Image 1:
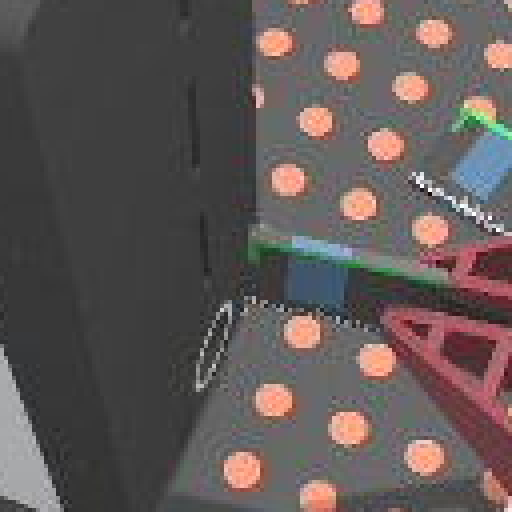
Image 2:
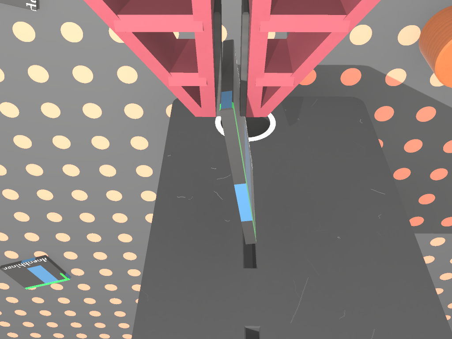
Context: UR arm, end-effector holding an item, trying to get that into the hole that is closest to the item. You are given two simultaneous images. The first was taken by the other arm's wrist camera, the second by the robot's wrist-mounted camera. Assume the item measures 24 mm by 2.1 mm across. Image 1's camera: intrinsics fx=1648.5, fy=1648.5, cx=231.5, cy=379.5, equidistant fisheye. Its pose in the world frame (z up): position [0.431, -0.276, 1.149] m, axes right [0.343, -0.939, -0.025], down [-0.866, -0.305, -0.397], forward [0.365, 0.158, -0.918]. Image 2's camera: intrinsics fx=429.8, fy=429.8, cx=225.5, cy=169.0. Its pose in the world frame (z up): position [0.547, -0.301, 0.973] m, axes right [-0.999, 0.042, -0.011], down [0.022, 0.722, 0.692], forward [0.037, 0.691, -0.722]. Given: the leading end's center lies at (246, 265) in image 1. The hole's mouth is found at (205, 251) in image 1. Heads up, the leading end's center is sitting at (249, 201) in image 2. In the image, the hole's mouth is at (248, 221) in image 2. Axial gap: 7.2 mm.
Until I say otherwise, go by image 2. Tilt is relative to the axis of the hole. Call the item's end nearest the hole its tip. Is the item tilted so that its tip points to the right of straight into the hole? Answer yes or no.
yes
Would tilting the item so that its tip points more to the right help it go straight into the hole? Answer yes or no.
no
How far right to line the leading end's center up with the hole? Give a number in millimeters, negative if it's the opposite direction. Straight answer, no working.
0.1
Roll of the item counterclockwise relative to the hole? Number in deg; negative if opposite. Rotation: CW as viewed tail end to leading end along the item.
0
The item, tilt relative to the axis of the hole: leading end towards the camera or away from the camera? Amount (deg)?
towards, 2°
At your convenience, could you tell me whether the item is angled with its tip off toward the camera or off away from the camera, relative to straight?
Toward
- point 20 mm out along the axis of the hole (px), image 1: (319, 291)
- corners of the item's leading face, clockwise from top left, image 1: (250, 224), (246, 291), (243, 302), (247, 236)
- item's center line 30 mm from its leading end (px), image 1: (426, 305)
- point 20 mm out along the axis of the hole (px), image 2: (252, 157)
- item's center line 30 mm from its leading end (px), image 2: (229, 80)
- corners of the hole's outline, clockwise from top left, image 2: (242, 183), (252, 183), (256, 267), (244, 267)
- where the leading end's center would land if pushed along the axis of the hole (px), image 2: (248, 222)
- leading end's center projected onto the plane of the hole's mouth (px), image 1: (205, 250)
